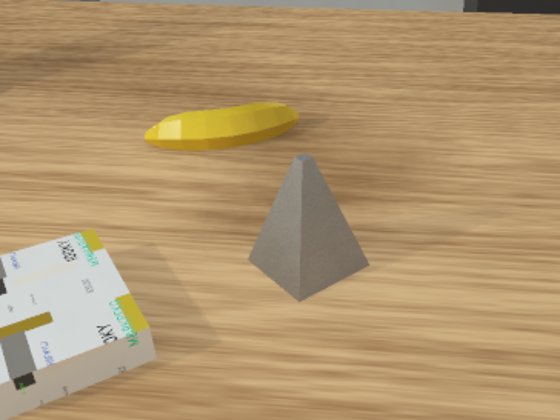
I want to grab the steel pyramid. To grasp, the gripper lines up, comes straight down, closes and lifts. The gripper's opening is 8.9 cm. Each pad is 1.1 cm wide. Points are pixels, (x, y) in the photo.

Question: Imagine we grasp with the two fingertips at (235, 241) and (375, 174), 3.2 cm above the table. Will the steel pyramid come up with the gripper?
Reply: Yes.
